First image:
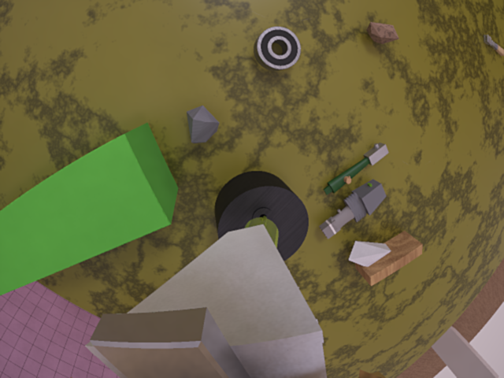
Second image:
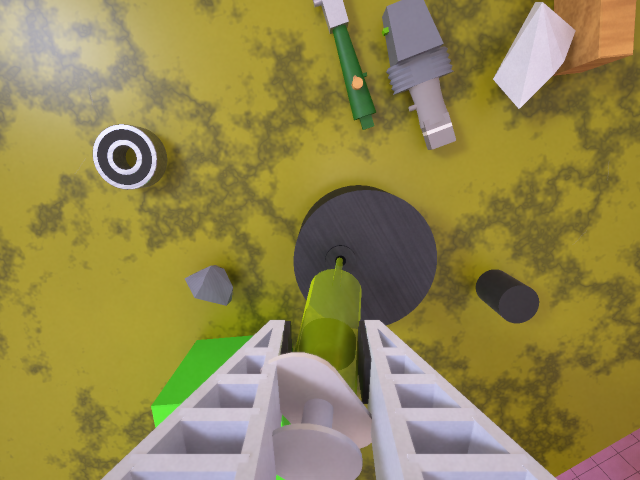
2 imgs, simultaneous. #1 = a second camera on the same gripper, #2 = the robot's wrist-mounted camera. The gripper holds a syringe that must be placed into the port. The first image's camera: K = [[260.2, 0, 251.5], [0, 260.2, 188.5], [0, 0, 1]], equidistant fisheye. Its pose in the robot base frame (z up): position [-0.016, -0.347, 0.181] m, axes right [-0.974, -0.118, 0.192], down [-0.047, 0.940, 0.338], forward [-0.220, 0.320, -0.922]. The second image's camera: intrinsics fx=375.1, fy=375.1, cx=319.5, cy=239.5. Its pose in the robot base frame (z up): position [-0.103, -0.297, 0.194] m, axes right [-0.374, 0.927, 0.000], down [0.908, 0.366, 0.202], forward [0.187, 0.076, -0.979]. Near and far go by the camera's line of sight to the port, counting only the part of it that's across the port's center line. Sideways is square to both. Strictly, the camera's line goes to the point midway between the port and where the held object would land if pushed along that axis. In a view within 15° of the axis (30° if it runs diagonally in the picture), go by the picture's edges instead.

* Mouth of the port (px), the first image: [263, 217]
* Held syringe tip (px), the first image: [265, 218]
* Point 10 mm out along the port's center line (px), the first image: [266, 224]
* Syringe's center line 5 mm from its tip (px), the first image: [264, 221]
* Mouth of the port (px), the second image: [340, 260]
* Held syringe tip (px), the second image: [339, 260]
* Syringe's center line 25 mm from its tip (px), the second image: [335, 293]
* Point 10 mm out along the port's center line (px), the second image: [341, 266]
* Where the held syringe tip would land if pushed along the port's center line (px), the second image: [339, 258]
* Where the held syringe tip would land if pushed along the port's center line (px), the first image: [264, 216]
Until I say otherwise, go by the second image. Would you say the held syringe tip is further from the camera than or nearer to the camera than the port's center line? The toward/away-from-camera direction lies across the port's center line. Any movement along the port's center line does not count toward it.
Nearer
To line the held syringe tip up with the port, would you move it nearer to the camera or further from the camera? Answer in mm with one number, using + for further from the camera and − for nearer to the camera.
1.1
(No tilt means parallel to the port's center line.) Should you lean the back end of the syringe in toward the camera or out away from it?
toward
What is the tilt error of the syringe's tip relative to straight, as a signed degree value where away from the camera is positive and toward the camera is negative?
-17°
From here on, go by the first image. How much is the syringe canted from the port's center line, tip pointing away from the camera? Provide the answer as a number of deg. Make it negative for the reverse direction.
11
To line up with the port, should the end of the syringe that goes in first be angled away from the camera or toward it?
toward
